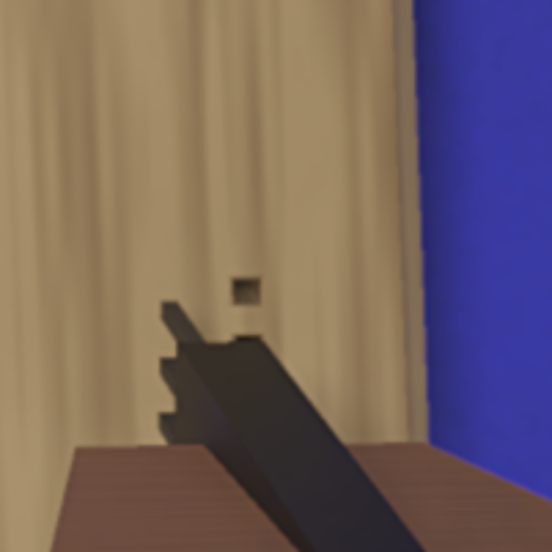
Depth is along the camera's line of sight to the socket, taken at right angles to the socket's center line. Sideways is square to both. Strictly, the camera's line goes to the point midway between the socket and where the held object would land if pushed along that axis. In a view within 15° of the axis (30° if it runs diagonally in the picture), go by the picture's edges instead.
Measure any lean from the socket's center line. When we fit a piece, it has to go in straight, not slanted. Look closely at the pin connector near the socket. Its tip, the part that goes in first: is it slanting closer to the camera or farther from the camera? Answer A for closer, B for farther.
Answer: A
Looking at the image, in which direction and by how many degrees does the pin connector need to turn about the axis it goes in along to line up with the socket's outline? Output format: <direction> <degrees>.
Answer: counterclockwise 2.1
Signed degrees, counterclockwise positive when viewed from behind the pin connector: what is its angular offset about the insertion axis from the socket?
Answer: -2.1
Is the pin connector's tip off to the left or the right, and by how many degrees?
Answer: The left, 5.2°
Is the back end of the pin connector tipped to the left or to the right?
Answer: right
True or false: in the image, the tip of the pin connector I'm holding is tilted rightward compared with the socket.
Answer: False
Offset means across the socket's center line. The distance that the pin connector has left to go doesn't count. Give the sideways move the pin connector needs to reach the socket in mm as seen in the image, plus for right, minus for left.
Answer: +4 mm
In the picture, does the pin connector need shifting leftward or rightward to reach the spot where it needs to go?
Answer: It needs shifting rightward.
